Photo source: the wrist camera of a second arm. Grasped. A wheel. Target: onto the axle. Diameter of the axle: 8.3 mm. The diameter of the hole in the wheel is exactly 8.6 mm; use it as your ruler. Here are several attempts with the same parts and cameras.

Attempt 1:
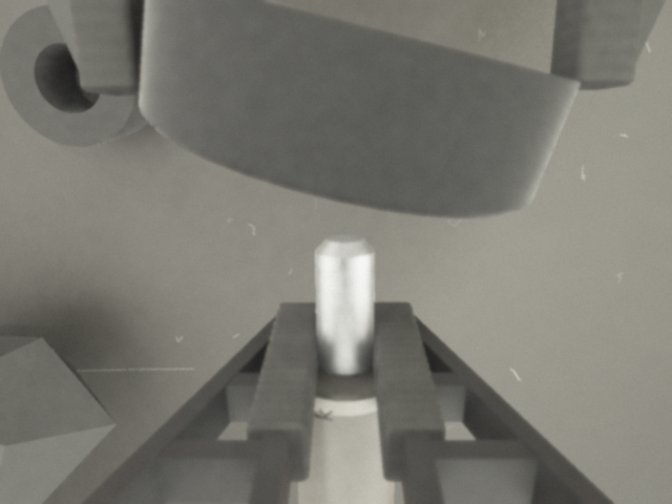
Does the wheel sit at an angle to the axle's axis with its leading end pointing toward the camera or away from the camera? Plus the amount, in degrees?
Away, 10°
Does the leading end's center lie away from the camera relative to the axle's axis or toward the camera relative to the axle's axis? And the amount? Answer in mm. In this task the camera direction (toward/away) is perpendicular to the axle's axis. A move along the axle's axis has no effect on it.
Toward, 4.0 mm
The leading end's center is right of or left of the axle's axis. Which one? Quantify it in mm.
Left, 0.4 mm

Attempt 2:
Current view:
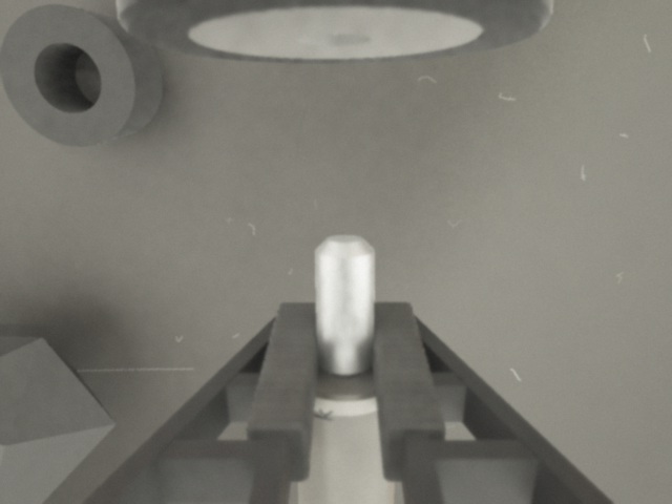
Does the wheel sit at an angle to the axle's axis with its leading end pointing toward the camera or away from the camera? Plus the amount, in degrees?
0°
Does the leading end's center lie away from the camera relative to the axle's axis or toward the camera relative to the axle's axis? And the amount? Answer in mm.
Toward, 4.2 mm
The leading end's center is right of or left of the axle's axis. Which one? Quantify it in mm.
Left, 1.0 mm

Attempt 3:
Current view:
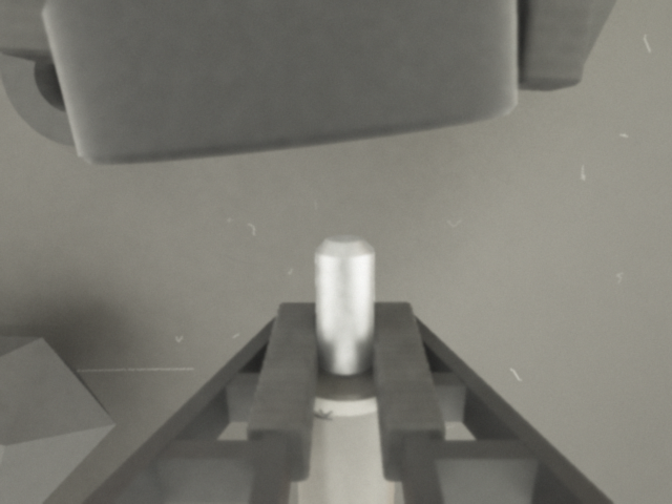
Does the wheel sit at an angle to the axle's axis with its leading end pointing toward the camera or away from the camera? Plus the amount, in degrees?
Away, 2°
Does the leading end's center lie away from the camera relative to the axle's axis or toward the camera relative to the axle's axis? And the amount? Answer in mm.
Toward, 7.7 mm
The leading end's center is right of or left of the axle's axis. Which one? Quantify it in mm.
Left, 5.2 mm

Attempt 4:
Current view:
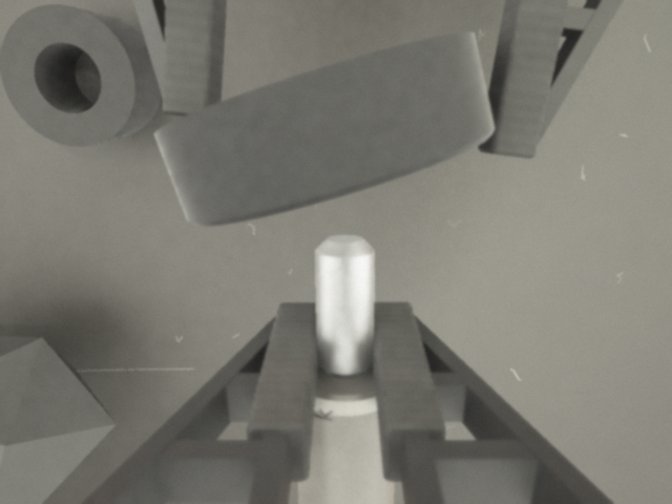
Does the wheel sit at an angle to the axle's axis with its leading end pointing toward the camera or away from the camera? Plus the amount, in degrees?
0°
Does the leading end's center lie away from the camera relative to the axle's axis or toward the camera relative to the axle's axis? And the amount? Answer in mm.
Away, 9.6 mm
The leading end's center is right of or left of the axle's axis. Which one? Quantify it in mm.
Left, 0.8 mm

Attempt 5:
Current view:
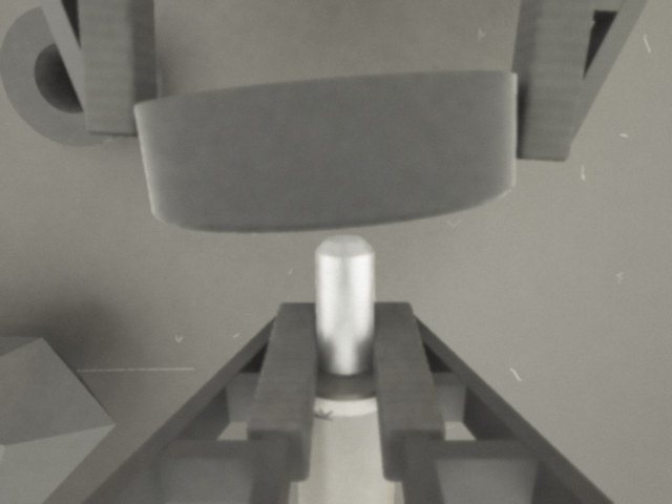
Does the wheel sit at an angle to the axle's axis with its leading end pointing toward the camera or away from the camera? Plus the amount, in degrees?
0°
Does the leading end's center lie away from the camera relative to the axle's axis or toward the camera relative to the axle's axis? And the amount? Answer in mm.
Away, 0.8 mm
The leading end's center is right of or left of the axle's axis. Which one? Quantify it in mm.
Left, 1.5 mm

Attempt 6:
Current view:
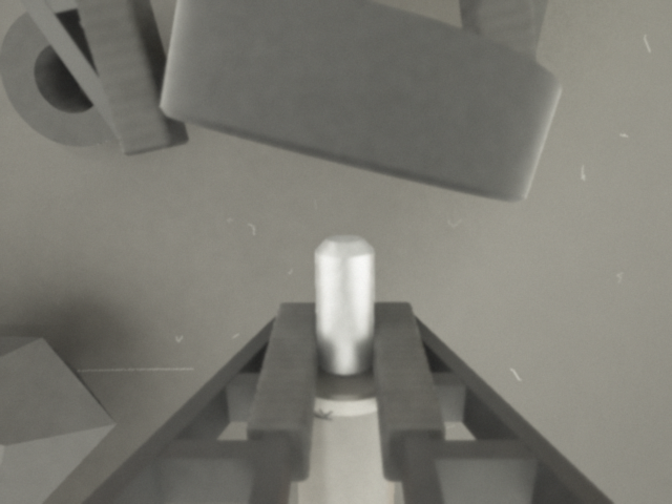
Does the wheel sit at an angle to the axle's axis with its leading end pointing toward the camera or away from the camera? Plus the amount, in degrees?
Toward, 2°
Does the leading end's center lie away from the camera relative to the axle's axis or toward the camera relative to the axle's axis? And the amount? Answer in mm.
0.0 mm
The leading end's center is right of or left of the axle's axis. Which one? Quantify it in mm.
0.0 mm

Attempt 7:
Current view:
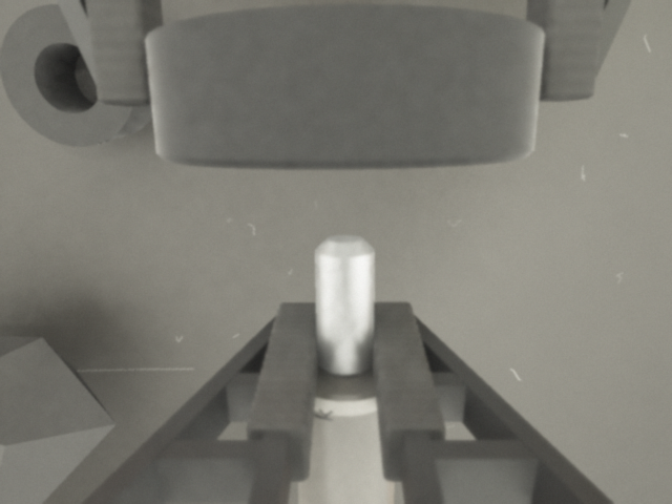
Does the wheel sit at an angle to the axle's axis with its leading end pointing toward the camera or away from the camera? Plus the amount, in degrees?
0°
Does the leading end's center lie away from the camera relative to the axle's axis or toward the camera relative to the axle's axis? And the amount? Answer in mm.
0.0 mm
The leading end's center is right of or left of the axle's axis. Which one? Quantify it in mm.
0.0 mm

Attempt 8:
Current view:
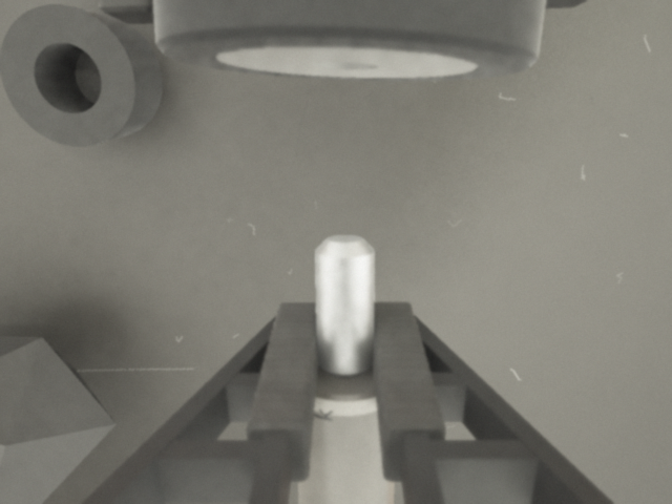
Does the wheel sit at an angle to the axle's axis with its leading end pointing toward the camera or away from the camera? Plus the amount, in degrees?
0°
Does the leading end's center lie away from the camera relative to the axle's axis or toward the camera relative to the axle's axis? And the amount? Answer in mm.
Away, 2.1 mm
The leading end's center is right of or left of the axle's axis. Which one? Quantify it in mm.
Right, 0.3 mm
